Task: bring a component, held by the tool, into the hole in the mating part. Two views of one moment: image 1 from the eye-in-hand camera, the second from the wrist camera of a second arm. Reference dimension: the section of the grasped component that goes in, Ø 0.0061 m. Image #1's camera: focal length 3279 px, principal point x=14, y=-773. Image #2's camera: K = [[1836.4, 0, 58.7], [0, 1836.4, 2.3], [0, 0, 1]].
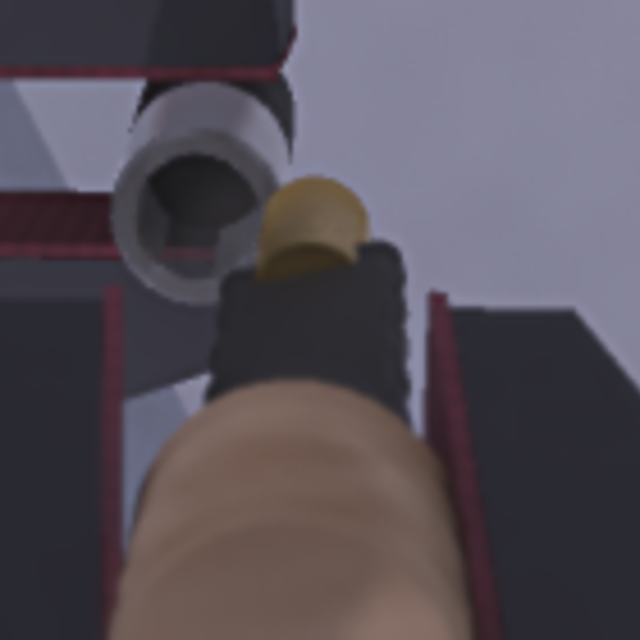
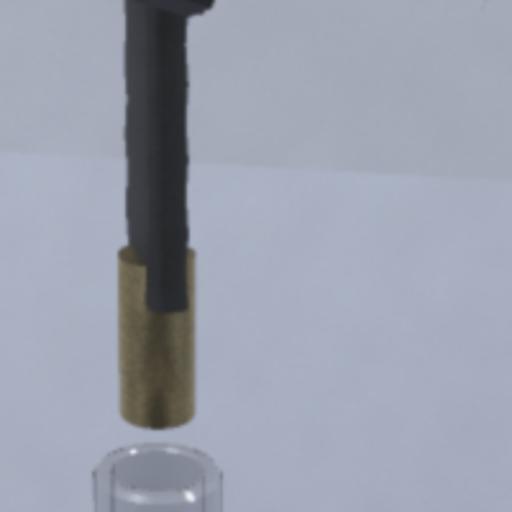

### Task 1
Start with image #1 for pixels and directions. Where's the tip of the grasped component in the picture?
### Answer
x=315, y=230
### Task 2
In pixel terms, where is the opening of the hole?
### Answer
x=197, y=217
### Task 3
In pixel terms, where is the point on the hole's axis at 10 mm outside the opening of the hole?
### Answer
x=188, y=269
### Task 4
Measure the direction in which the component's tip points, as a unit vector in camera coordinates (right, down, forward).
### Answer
[0.11, 0.03, 0.99]
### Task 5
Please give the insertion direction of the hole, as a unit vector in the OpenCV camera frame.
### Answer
[0.11, 0.03, 0.99]
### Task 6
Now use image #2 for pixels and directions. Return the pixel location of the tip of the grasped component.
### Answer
x=157, y=413
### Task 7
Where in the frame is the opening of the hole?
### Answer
x=157, y=468
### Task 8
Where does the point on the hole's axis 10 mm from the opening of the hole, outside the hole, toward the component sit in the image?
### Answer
x=156, y=343
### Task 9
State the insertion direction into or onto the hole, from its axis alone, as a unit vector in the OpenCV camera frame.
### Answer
[0.02, 0.98, 0.20]
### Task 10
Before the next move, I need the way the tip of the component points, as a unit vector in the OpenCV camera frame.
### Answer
[0.02, 0.98, 0.20]
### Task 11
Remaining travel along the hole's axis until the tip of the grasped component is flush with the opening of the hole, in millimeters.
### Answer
1.5 mm
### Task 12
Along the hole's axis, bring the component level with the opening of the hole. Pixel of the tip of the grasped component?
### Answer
x=157, y=431
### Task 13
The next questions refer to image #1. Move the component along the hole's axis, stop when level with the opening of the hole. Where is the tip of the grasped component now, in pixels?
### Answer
x=316, y=223
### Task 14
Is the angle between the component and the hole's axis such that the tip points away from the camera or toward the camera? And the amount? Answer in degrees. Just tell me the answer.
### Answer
0°
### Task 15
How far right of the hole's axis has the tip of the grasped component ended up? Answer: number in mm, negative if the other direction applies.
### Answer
6.5
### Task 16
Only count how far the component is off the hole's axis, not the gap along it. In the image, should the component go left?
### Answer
Yes
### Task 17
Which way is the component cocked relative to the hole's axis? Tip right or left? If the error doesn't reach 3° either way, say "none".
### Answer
none
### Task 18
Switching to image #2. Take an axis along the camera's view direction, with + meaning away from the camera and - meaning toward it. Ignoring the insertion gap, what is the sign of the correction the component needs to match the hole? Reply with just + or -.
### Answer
-
